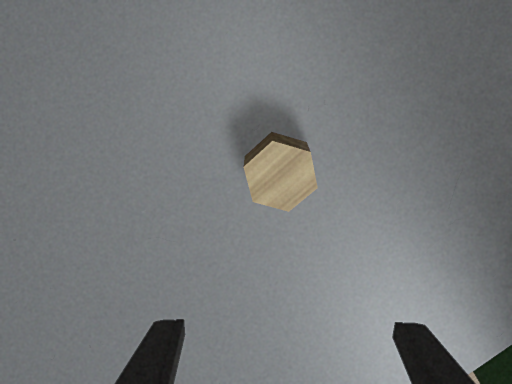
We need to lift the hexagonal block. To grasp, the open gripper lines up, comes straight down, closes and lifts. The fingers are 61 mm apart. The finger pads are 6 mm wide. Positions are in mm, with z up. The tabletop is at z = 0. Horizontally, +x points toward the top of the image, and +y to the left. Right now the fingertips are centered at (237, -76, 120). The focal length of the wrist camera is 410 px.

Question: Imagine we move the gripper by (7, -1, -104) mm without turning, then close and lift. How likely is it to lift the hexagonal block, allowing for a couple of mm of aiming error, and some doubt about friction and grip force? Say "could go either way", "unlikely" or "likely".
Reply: could go either way

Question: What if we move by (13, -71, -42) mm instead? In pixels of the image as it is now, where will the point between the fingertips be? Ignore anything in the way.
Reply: (471, 222)

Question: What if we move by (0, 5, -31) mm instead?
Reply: (268, 267)

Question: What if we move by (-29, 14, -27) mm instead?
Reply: (244, 338)
